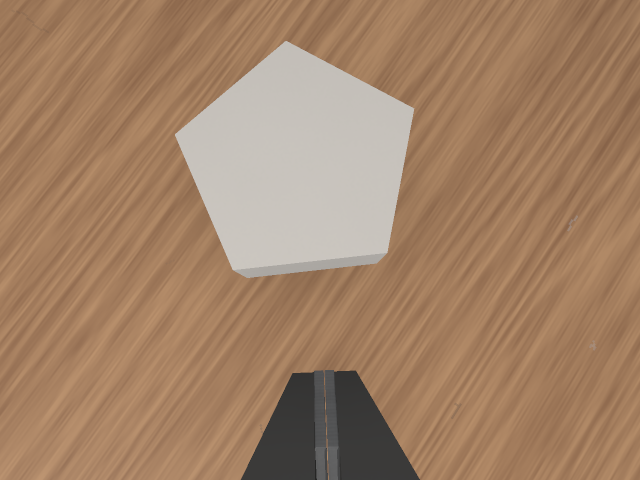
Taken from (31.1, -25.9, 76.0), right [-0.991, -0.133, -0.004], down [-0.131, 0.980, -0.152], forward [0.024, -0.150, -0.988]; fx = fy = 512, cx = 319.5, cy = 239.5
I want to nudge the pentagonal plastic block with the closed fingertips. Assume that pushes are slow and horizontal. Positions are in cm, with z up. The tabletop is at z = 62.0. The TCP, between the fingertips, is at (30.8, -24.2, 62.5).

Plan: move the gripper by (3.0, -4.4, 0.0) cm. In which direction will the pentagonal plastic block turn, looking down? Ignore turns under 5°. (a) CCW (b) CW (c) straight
b

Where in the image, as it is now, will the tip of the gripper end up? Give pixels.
(236, 204)

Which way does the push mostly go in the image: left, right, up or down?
up

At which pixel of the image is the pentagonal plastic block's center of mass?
(300, 172)

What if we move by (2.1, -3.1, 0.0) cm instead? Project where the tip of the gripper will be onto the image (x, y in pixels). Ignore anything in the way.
(263, 256)

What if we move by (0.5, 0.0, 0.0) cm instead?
(304, 383)

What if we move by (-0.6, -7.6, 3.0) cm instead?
(398, 55)
